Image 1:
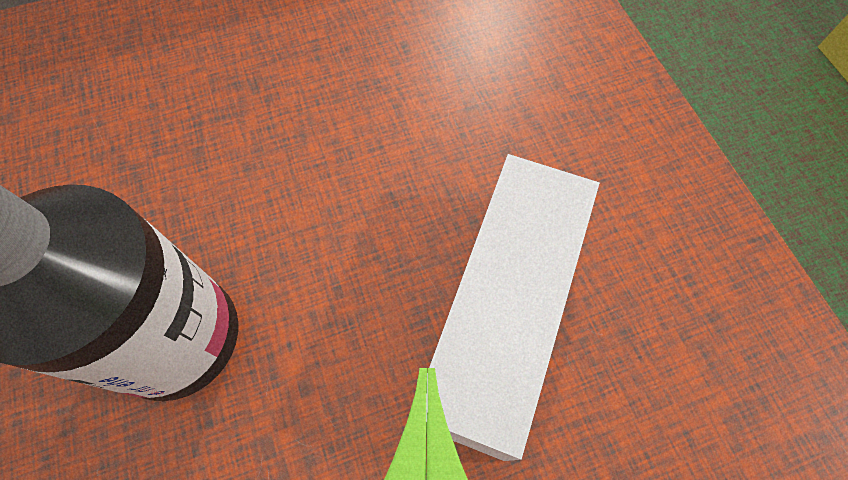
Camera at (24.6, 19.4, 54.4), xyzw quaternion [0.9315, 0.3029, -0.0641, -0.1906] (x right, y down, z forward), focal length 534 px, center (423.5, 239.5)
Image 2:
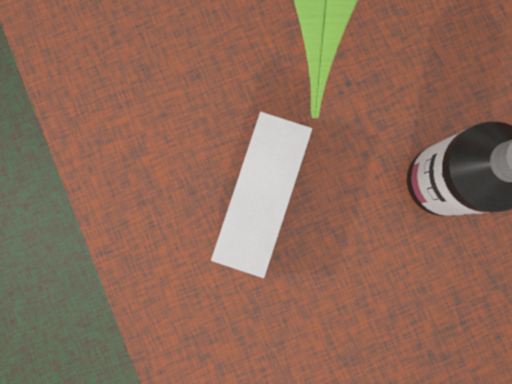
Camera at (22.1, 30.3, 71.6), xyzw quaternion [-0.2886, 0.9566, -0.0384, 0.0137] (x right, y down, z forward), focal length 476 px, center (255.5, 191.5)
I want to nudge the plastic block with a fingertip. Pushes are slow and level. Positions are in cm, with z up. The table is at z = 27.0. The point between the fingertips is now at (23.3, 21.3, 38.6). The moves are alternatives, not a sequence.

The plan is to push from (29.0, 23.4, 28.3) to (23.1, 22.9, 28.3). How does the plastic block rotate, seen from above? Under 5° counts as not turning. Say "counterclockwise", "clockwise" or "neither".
clockwise

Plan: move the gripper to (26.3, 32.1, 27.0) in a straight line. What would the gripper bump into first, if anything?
The plastic block

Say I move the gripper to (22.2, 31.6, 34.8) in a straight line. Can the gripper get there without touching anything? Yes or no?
Yes

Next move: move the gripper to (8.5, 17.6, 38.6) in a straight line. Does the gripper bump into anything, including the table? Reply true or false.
true
